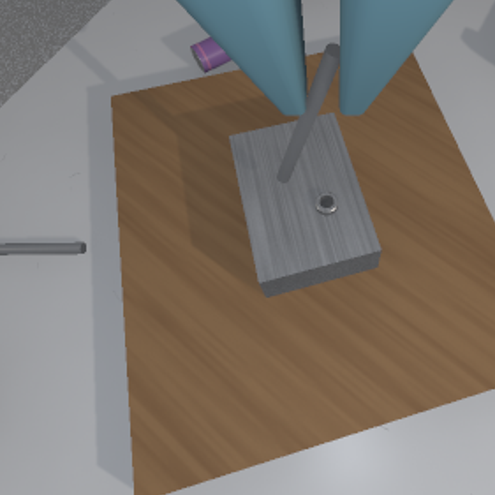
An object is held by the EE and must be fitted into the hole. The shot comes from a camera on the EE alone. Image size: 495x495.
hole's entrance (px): (326, 201)
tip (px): (283, 177)
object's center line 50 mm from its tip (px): (321, 84)
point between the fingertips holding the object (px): (323, 97)
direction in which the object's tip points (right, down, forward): [-0.30, 0.47, 0.83]
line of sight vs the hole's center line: 27°
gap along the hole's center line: 5 mm
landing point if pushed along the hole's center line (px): (284, 184)
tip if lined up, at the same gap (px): (326, 194)

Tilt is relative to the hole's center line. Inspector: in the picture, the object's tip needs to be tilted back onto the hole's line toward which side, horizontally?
Right

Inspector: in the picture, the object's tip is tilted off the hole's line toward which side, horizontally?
Left

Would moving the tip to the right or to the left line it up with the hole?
right

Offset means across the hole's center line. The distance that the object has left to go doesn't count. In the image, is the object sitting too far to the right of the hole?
No

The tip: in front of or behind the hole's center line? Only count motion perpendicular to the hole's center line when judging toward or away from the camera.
behind

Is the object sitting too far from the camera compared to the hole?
Yes
